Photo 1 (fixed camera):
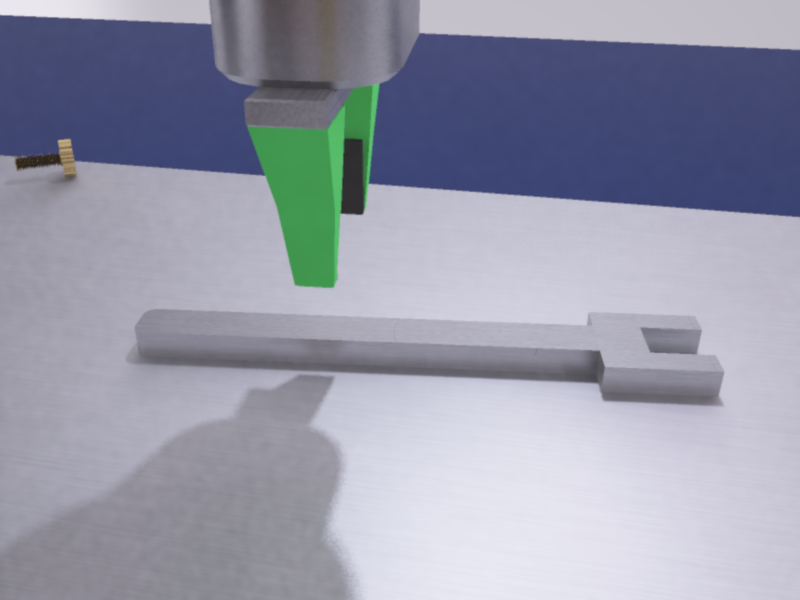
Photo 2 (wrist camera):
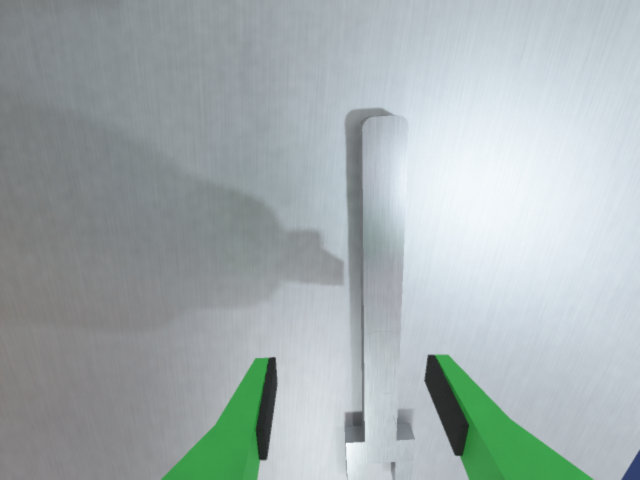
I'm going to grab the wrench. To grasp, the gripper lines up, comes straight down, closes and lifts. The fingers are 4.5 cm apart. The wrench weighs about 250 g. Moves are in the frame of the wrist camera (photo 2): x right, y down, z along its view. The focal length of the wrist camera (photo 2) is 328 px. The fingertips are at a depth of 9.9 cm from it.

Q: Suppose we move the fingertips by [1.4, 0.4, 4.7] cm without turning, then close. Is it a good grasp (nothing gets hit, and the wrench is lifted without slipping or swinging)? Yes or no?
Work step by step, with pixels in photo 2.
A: Open fingertips: [322, 336] and [423, 334]
Their height above the table: 0.5 cm
Way in: clear.
The fingers overlap it by 0.4 cm from their tips.
Width at the pads: 1.5 cm
Once gripped, the pads press on it head-on.
Weight: about 250 g
Center of mass: [379, 355], 1.2 cm horizontally from the middle of where it's gripped
The pads can hold that.
Answer: Yes
